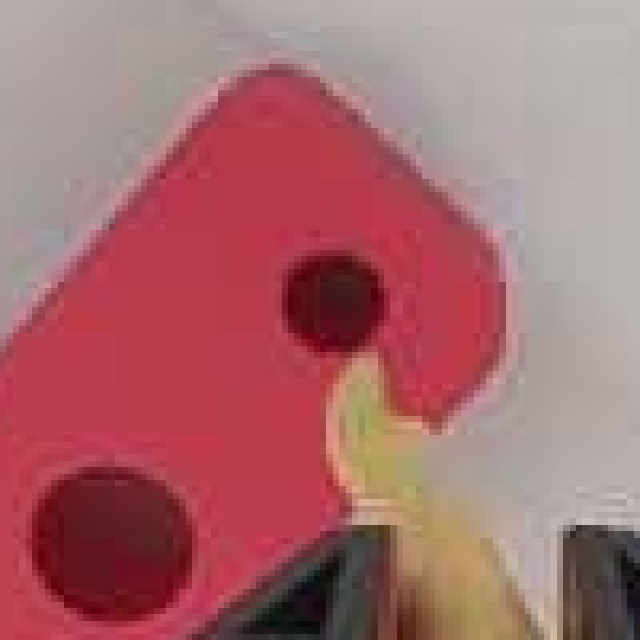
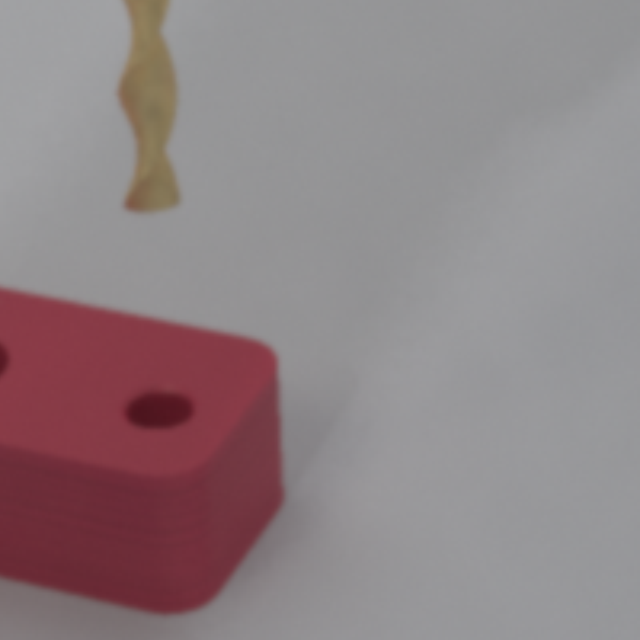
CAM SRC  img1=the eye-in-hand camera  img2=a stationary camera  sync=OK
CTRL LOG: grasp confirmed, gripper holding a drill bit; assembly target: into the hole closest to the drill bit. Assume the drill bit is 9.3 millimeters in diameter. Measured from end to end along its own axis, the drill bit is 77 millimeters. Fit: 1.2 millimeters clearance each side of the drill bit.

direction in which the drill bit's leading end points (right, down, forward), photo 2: [-0.01, 0.72, 0.69]
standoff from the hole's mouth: 42.2 mm
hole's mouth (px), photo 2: (159, 407)
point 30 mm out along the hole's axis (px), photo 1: (314, 366)
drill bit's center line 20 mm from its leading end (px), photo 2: (147, 104)
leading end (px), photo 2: (151, 203)
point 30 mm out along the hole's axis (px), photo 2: (148, 253)

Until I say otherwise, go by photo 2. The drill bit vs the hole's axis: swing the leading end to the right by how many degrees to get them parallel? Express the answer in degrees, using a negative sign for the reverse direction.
+1.2

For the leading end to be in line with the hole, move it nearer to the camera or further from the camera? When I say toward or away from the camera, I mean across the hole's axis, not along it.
further

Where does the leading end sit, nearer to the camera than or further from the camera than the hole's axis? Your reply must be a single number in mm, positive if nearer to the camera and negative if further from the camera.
+5.1

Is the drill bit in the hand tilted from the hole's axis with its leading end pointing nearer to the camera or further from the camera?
further
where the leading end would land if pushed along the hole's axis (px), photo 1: (379, 307)
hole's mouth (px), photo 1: (333, 304)
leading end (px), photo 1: (360, 400)
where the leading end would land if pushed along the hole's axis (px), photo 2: (166, 424)
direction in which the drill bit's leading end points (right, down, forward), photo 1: [-0.11, -0.37, 0.92]

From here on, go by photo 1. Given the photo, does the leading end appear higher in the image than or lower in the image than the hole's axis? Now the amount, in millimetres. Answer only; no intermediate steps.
0.3 mm lower
